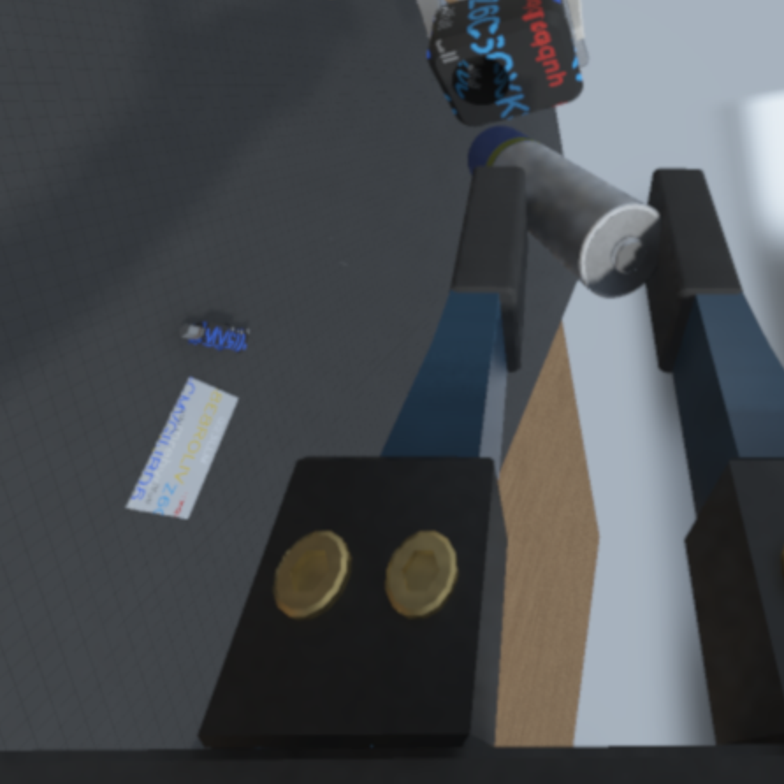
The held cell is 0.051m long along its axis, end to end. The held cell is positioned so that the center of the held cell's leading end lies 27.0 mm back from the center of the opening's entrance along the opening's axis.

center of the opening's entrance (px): (481, 81)
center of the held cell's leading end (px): (498, 156)
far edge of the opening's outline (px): (481, 105)
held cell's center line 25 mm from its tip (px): (547, 194)
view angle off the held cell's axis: 26°
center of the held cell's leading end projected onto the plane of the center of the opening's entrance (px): (496, 87)
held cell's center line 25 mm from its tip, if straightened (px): (500, 247)
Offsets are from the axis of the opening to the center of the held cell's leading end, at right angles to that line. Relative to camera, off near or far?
Far
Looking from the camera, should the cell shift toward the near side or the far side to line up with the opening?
Near side
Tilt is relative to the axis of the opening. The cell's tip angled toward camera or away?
away
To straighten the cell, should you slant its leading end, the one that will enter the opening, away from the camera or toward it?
toward
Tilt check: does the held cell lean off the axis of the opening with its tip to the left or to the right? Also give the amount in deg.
19° left
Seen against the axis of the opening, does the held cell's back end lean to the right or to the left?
right
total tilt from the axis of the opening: 32°
